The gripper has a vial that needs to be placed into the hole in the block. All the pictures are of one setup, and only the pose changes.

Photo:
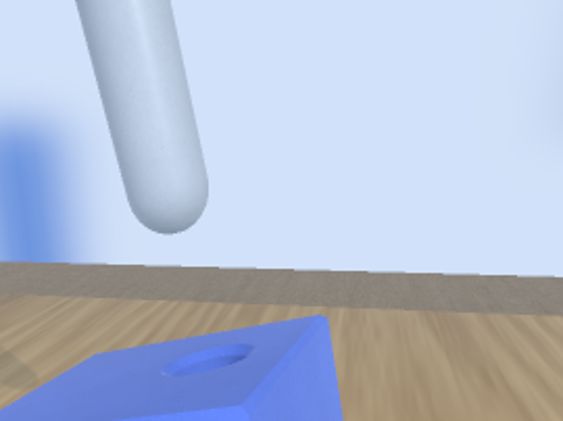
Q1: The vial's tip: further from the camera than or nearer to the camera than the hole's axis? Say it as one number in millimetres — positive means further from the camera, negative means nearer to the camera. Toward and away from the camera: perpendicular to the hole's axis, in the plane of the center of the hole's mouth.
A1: 0.0
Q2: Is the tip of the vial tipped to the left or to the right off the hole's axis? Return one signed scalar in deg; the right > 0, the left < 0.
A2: 0
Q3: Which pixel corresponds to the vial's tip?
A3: [177, 232]

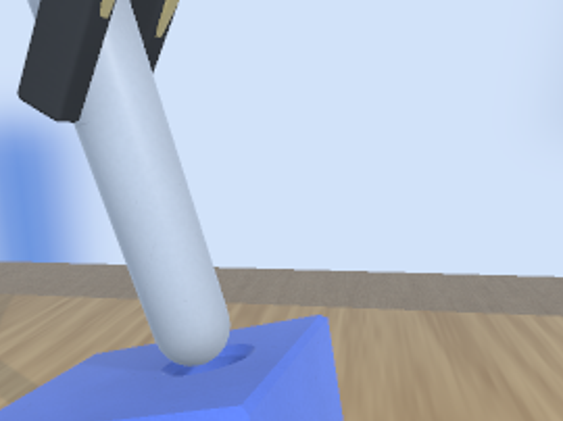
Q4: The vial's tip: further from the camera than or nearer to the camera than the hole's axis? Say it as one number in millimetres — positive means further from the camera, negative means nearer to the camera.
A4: -2.7
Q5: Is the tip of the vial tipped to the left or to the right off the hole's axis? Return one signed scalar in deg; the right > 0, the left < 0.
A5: 5
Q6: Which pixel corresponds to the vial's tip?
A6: [203, 362]

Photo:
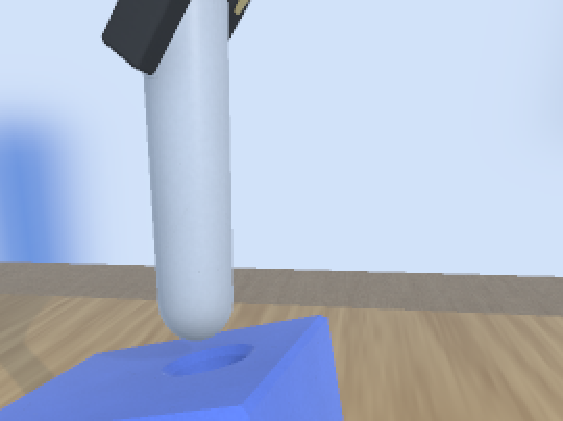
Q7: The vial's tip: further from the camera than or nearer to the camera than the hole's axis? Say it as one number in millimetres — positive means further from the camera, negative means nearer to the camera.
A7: 3.0
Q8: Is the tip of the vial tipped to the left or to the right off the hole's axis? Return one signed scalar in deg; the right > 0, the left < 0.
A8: -11
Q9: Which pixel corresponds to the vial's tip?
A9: [197, 339]
